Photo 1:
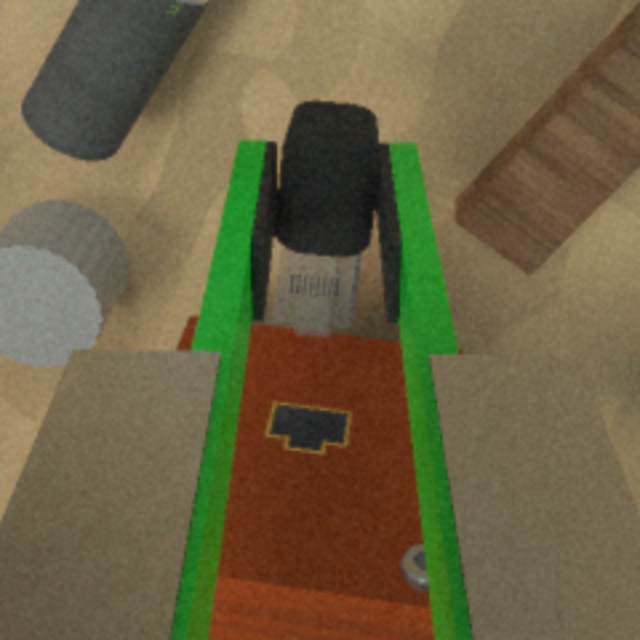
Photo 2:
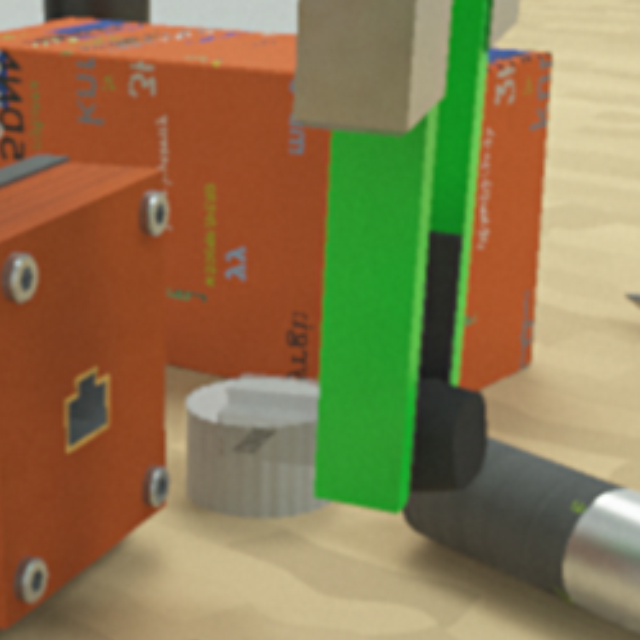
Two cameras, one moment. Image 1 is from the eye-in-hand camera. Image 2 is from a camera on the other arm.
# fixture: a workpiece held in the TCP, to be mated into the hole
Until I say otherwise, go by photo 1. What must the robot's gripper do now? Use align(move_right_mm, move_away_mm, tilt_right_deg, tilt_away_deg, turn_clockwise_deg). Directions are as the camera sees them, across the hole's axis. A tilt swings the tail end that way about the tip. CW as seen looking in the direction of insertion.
align(0.5, 2.7, -3, 4, 6)
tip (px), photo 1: (312, 311)
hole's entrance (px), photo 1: (309, 423)
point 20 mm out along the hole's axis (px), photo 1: (315, 320)
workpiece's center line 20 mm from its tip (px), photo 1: (325, 200)
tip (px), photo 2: (237, 417)
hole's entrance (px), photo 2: (87, 413)
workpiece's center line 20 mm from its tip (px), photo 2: (374, 431)
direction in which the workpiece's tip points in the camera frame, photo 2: [-0.81, -0.11, 0.57]
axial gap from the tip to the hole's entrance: 23.5 mm
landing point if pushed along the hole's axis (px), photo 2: (87, 395)
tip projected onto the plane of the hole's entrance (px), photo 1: (305, 435)

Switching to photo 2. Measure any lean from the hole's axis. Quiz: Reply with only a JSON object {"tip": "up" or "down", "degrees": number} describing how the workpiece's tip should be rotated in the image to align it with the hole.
{"tip": "up", "degrees": 2}

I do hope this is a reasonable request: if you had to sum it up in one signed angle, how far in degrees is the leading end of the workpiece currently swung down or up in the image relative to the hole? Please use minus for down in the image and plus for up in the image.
-2°

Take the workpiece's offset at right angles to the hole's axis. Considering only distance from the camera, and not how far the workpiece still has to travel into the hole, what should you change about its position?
Move it farther from the camera

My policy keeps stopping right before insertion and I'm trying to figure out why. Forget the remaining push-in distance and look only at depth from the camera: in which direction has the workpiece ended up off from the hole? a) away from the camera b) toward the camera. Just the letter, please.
b

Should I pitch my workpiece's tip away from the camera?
No.

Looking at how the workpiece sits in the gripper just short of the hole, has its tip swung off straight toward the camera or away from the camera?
Its tip has swung 4° away from the camera.
